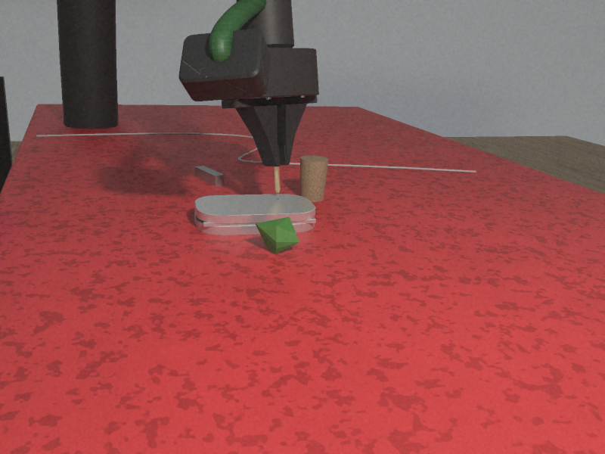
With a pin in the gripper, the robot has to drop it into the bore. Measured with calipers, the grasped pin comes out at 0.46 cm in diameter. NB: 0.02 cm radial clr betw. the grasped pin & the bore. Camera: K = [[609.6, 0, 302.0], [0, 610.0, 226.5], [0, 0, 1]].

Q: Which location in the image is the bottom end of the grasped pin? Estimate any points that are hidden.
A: (277, 192)
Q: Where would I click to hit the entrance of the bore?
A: (277, 198)
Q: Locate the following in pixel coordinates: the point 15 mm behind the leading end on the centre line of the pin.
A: (276, 175)
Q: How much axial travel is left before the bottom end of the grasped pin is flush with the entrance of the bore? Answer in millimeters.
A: 4.1 mm
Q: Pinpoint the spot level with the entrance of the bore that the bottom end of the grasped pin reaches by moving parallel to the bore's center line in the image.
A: (277, 197)
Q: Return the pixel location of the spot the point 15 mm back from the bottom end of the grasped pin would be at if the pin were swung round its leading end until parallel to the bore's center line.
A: (278, 174)
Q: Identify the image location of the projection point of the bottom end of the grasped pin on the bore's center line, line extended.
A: (277, 193)
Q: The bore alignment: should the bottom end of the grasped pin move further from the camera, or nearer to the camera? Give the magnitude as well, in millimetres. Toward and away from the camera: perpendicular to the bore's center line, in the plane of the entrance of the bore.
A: Can't tell exactly from this view: somewhere between 14.0 mm nearer and 2.0 mm nearer. A closer look or another angle would help.
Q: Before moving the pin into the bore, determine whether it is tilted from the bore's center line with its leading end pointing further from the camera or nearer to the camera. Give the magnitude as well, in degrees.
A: Can't tell exactly from this view: somewhere between 17 degrees nearer and 16 degrees further. I'd look again from closer, or from another side.
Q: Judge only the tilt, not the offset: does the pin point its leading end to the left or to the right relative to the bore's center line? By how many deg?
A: 5 degrees right
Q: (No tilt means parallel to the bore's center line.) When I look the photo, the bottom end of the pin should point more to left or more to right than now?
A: left
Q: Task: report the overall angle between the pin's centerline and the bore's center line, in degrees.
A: 7
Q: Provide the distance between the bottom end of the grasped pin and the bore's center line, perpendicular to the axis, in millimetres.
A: 4.4
